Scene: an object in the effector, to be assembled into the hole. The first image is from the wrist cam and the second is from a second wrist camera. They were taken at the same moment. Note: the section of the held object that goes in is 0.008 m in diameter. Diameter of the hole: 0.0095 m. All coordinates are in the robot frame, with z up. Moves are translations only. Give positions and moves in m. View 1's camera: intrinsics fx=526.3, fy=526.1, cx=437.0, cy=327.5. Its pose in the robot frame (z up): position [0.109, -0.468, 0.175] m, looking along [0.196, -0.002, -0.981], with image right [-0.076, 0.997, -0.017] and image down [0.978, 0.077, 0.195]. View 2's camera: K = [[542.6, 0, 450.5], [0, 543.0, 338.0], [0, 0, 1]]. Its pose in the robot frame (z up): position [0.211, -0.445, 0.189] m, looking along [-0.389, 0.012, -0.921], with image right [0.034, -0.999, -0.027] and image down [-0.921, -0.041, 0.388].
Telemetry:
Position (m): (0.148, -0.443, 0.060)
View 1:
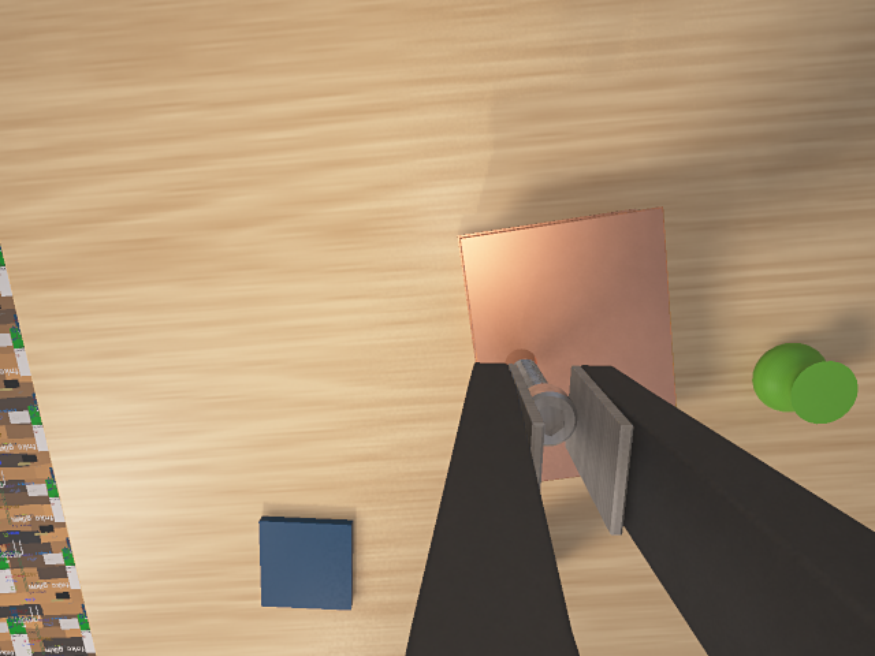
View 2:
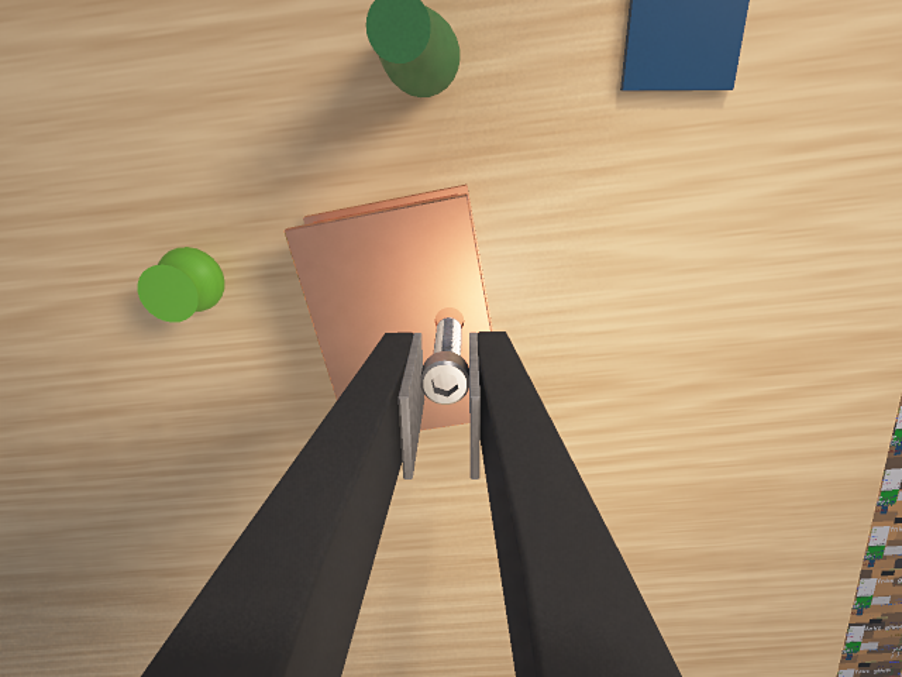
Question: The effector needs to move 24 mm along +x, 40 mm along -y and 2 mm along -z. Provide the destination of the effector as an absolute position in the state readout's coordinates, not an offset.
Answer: (0.172, -0.483, 0.058)
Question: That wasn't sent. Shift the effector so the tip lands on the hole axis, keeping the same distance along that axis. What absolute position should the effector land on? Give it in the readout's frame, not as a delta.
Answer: (0.148, -0.443, 0.060)
